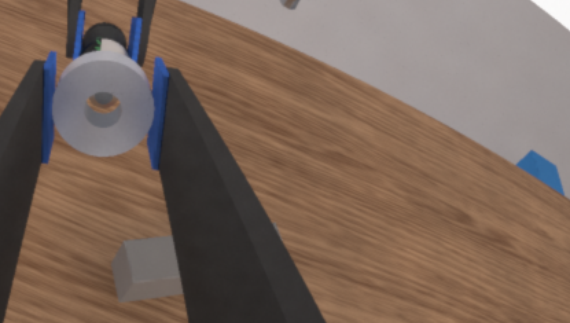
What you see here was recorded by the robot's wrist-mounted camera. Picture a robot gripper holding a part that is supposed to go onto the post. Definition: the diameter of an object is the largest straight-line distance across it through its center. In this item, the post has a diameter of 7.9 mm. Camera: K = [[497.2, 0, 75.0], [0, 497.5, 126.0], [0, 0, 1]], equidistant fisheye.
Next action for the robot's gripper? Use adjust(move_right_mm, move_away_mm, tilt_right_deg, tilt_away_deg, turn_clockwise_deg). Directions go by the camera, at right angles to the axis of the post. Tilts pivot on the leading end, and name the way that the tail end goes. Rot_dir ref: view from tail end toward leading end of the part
adjust(0.0, 0.0, 1, 0, 0)
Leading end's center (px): (103, 96)
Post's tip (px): (103, 95)
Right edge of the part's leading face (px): (151, 97)
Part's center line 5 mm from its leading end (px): (103, 103)
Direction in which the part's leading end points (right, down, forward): [0.07, -0.37, 0.92]
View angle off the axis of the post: 18 degrees
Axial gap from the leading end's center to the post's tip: 1 mm
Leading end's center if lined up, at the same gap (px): (103, 96)
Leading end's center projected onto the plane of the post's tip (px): (103, 95)
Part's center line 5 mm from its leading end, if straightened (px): (103, 103)
